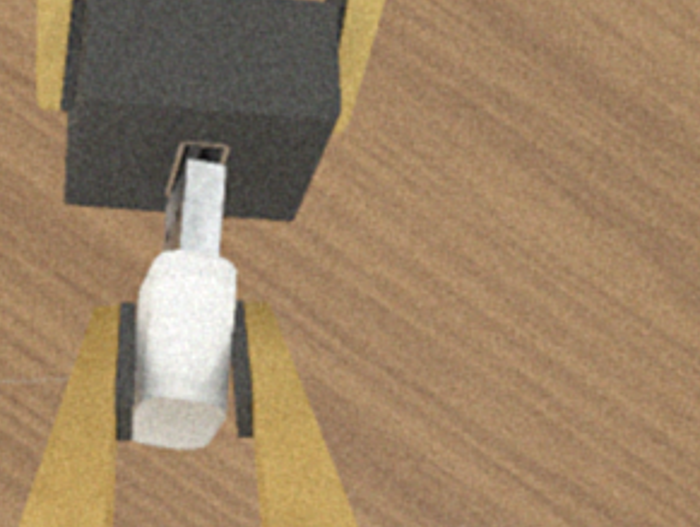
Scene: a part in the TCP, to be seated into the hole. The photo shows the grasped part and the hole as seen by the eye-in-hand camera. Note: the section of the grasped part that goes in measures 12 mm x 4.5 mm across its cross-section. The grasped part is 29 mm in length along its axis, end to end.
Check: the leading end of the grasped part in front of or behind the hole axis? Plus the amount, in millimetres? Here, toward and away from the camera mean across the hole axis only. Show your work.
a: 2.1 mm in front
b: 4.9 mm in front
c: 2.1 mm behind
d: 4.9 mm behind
Tip at (195, 185), hole at (196, 171)
Gap along the axis ≈ 4.7 mm
Pushed straight in, it lands at (195, 150)
Its miss has a component of 21.0 px toward the viewer
Scale that way ≈ 4.28 px/mm
Offset = 21.0 / 4.28 = 4.9 mm
Answer: b

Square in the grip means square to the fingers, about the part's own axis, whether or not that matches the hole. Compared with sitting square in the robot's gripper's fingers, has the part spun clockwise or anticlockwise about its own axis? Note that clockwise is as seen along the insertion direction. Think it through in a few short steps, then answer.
Across its tip, its midline runs from (176, 182) to (214, 188)
Square in the fingers, that would run from (176, 184) to (214, 186)
So it's rolled about 13° clockwise
Answer: clockwise

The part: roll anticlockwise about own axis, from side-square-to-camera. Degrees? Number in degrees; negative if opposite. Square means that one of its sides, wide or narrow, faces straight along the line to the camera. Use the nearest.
-10

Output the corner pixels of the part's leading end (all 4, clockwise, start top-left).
(187, 157), (226, 164), (202, 211), (166, 205)

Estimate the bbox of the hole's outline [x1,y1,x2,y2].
[168, 143, 226, 198]

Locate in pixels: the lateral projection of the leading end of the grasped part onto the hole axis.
(196, 206)

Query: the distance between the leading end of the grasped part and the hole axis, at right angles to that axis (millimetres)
4.9 mm
